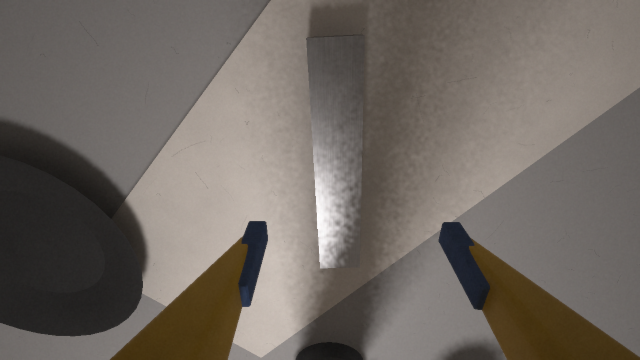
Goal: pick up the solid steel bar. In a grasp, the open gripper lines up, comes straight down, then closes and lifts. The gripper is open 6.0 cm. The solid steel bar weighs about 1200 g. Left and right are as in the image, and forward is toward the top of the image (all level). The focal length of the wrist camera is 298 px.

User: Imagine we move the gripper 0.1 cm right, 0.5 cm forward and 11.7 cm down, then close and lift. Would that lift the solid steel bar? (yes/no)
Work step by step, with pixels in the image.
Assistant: Open fingertips: (298, 120) and (385, 120)
Their height above the table: 3.3 cm
Way in: clear.
Between the pads: nothing. They close 1.1 cm short of it.
Answer: no
